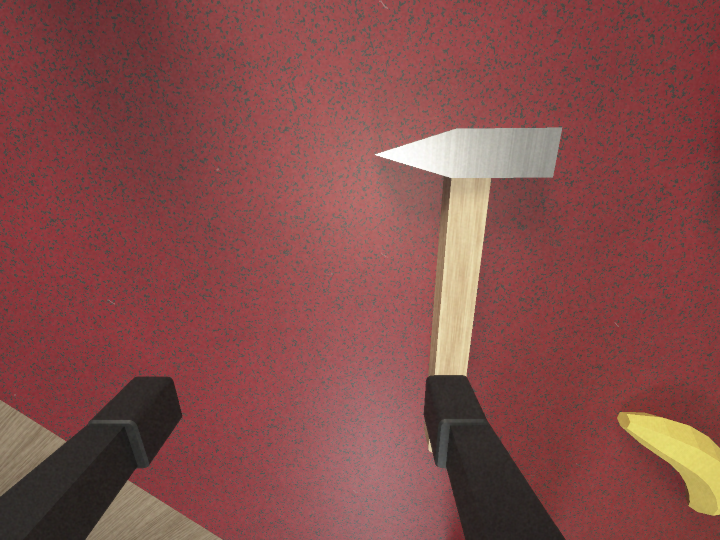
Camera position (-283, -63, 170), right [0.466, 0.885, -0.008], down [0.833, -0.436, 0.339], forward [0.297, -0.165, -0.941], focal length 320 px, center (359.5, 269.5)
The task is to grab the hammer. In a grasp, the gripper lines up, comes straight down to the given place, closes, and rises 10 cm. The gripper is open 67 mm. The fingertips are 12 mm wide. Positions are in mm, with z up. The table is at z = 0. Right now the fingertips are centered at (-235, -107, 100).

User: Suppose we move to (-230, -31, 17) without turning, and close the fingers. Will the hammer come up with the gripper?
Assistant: No.

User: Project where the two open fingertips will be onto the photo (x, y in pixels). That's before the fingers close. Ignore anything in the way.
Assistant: (401, 224) and (542, 223)

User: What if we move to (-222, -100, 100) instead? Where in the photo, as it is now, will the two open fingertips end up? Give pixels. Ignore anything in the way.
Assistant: (227, 423) and (465, 423)
